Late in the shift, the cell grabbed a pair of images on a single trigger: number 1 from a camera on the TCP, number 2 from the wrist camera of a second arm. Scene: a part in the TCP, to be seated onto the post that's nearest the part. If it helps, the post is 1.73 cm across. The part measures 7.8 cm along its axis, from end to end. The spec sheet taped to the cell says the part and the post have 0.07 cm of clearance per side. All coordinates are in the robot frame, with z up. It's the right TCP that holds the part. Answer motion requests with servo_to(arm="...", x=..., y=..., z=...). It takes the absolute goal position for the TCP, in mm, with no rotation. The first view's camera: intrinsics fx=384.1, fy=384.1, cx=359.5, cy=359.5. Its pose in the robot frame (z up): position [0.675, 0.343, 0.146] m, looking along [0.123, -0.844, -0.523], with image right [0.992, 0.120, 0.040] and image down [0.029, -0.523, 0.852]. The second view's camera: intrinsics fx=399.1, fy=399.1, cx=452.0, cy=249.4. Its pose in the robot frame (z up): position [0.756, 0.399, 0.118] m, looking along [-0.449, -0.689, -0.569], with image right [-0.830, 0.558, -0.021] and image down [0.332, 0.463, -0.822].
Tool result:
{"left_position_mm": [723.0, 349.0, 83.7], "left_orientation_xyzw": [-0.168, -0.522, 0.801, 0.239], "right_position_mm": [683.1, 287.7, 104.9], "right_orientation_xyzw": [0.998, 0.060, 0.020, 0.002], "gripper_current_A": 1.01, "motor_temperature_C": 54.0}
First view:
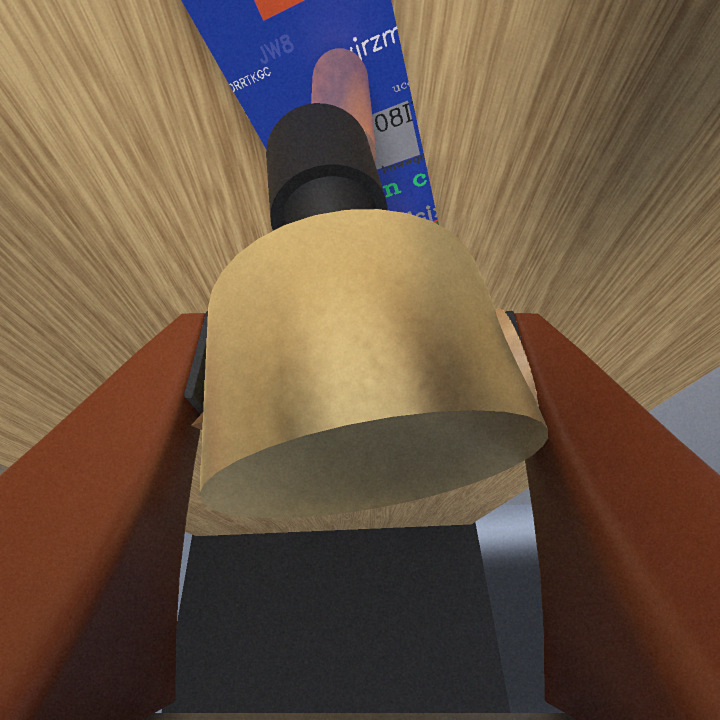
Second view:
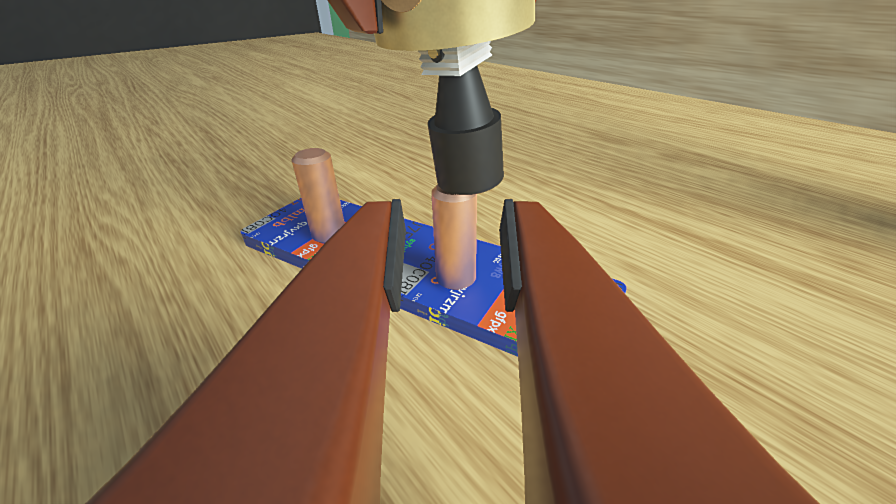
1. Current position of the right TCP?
[683.1, 287.7, 104.9]
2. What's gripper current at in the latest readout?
1.01 A
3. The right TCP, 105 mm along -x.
servo_to(arm="right", x=578.1, y=287.7, z=104.9)
